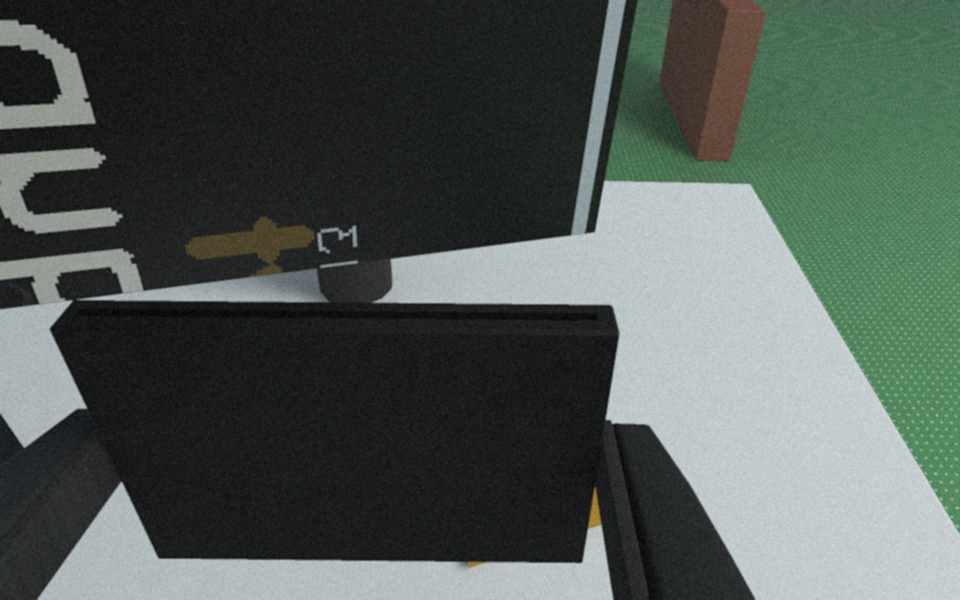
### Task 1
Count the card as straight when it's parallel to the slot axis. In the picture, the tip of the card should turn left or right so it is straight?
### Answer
right

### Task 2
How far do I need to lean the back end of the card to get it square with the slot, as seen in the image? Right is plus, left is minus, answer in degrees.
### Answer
-3°

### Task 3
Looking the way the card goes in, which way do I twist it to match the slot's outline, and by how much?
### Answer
Clockwise, 20°

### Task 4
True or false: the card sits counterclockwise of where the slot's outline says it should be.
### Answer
True.

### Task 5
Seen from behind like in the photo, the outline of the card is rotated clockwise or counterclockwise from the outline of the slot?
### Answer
counterclockwise

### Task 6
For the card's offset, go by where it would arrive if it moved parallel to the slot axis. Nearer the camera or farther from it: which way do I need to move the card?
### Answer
Farther from it.

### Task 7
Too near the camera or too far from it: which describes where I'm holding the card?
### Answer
Too near the camera.

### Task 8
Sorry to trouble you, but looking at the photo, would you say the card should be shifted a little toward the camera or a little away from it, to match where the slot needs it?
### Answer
away
